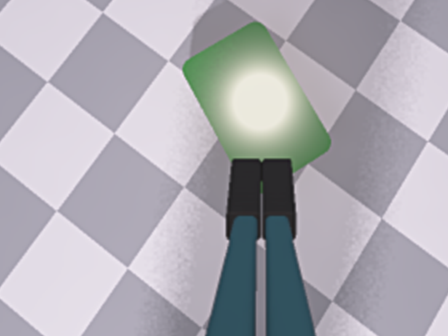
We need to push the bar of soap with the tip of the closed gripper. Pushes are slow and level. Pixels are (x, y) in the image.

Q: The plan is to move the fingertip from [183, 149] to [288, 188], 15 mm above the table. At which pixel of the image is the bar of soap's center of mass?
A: [256, 104]

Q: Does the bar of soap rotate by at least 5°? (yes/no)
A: yes
